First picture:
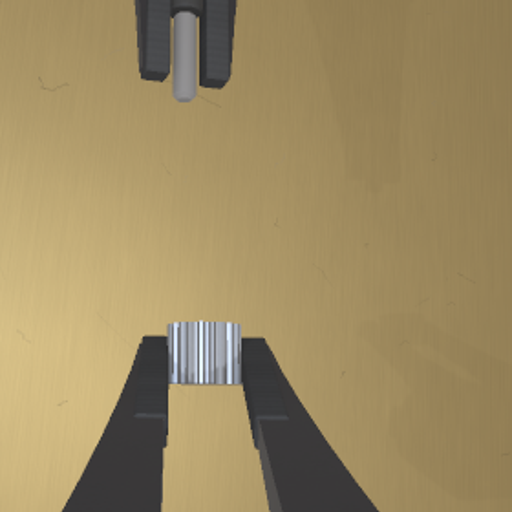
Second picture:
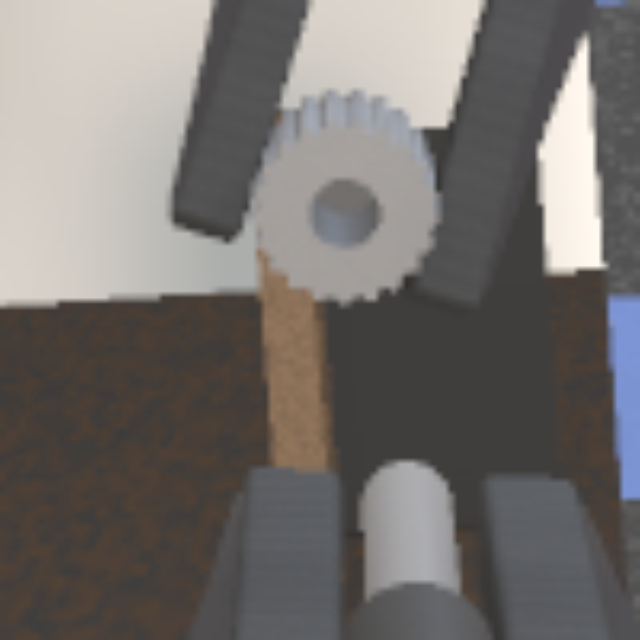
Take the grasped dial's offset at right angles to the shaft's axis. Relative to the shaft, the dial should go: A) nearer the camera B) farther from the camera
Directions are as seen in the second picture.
B
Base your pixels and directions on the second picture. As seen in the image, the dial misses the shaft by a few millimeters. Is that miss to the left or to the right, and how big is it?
To the left, 4 mm
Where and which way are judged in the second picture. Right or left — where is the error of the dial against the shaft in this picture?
Left
